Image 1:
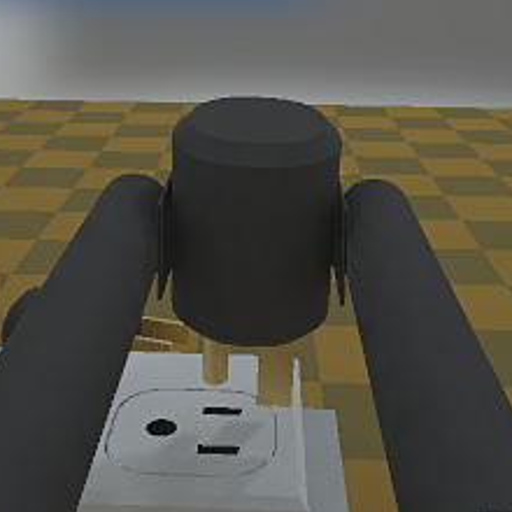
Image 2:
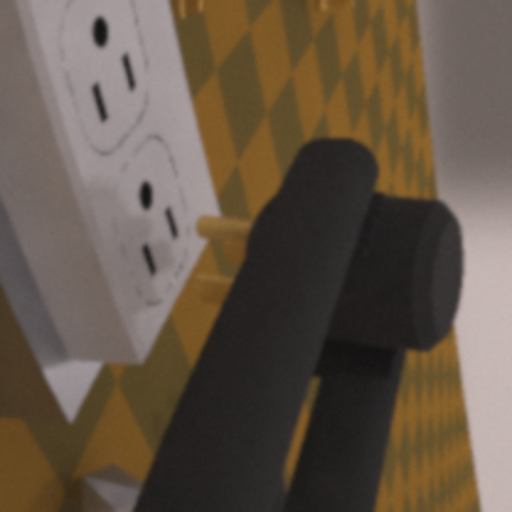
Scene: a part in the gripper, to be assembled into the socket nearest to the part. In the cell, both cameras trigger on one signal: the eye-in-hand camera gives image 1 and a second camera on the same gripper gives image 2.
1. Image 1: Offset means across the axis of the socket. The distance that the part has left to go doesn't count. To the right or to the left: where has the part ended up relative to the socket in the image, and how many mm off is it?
To the right, 10 mm
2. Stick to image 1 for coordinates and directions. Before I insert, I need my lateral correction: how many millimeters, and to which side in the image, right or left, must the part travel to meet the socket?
10 mm, left
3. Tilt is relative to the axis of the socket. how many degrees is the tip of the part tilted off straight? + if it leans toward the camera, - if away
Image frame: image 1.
-9°
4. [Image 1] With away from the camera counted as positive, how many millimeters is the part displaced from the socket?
3 mm
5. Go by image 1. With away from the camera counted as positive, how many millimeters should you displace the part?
-3 mm
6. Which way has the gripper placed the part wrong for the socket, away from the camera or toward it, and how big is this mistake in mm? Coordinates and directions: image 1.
Away from the camera, 3 mm.
